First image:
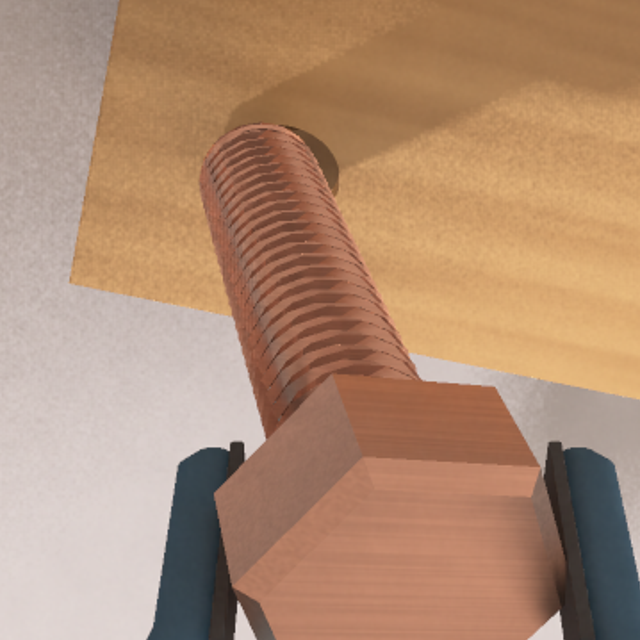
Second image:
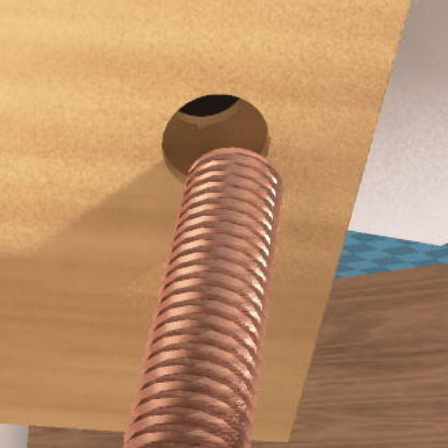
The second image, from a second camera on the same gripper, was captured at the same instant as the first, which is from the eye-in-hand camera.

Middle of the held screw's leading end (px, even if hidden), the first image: (257, 175)
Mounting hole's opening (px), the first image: (276, 178)
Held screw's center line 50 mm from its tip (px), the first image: (337, 392)
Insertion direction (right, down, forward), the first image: [0.00, -0.59, 0.81]
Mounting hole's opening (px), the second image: (215, 144)
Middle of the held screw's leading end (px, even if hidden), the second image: (234, 184)
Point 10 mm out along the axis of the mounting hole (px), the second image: (221, 174)
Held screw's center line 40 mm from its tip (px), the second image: (198, 379)
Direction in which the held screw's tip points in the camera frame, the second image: [0.20, -0.73, 0.65]
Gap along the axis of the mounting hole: 5.7 mm
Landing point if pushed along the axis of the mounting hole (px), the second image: (231, 167)
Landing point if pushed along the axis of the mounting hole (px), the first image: (260, 150)
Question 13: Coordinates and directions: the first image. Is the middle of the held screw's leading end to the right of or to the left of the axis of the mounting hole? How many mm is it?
Left, 2.6 mm
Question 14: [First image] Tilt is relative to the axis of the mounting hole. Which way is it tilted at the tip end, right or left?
left
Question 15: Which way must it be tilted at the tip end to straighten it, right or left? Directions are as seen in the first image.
right
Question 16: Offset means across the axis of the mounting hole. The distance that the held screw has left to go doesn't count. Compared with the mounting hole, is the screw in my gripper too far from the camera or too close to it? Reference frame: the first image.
It's too close to the camera.
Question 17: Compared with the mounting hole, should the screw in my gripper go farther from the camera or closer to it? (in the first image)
It should go farther from the camera.
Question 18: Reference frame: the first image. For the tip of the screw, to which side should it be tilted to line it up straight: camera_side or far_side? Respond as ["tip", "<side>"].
["tip", "camera_side"]
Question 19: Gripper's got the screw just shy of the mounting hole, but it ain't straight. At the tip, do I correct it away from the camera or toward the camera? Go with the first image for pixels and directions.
Toward
